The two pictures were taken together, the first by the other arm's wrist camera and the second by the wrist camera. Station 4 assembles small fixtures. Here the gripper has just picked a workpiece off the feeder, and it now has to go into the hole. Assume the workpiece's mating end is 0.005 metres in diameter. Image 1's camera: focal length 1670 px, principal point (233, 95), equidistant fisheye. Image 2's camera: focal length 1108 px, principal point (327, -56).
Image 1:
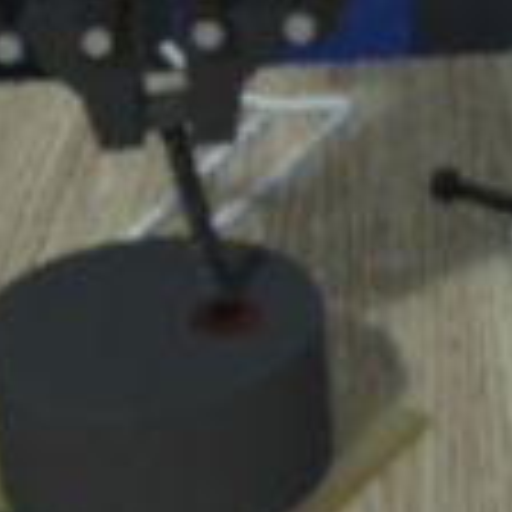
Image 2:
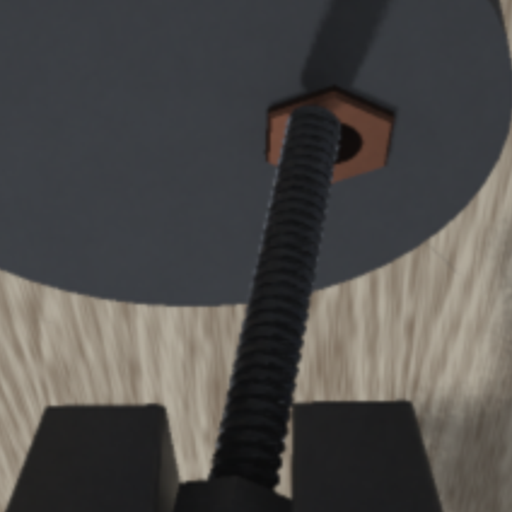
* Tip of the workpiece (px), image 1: (219, 290)
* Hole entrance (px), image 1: (225, 311)
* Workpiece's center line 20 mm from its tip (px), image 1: (190, 192)
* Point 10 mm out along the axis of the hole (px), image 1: (220, 262)
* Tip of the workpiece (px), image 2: (314, 121)
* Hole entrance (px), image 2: (329, 143)
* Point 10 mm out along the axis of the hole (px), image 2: (330, 233)
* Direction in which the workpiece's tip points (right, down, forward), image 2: [0.14, -0.63, 0.76]
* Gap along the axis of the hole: 1.7 mm
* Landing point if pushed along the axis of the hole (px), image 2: (314, 107)
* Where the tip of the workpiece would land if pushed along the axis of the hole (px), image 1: (220, 298)

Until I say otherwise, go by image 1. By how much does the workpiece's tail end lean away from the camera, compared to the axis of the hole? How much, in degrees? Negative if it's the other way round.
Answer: 1.3

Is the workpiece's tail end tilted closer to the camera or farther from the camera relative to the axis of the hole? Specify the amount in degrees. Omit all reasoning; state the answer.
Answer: 1.3° farther

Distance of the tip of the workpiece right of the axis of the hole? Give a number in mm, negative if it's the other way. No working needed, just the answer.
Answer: -0.7

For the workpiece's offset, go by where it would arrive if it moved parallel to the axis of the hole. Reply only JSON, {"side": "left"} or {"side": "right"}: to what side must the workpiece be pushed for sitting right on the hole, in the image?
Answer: {"side": "right"}

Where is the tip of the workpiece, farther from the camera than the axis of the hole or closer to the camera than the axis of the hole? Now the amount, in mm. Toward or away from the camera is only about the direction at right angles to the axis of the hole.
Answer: 5.2 mm farther
